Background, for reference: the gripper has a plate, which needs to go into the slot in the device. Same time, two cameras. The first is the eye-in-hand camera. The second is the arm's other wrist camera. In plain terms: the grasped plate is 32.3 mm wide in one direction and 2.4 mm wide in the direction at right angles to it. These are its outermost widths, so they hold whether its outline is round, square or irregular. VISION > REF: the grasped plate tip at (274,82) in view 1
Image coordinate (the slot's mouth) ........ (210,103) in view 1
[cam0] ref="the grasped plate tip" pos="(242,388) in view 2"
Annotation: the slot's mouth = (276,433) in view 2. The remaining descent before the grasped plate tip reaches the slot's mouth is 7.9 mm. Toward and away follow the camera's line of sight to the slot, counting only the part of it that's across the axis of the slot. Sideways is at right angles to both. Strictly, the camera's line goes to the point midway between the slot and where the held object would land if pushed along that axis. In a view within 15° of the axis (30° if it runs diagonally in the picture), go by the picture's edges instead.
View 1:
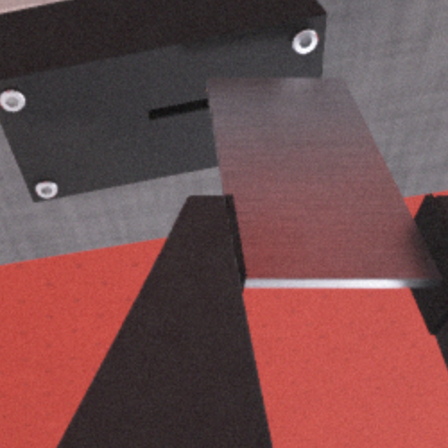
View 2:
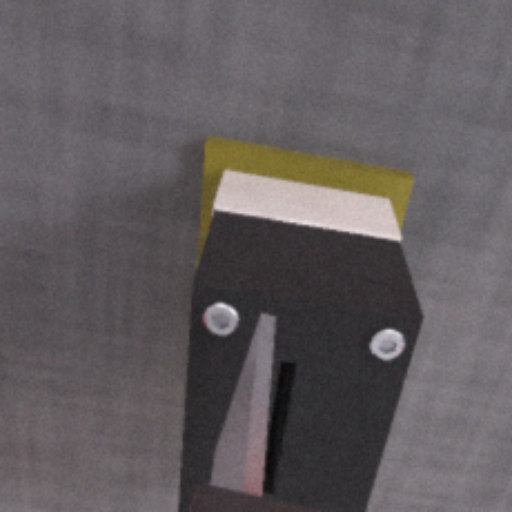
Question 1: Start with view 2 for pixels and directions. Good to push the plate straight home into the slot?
Not yet. Swing the plate's rear end 7 deg towards the camera, pivoting on its tip. Roll it 9 deg counterclockwise, as seen from its rear end. Shift the plate 7.0 mm right and 14.8 mm away from the camera. Then slide it straight in.
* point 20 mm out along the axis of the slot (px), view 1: (228,150)
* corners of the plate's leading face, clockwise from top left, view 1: (207,77), (343,77), (341,86), (206,86)
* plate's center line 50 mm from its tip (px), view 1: (325,240)
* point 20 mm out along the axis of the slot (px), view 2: (273,499)
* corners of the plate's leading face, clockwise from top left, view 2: (261,312), (275,316), (227,452), (215,449)
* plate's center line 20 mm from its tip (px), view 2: (233,469)
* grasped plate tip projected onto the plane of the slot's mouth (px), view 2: (245,366)
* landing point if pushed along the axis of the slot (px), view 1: (265,65)
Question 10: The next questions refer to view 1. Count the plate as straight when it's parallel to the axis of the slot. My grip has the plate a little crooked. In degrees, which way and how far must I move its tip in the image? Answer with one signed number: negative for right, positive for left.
6°
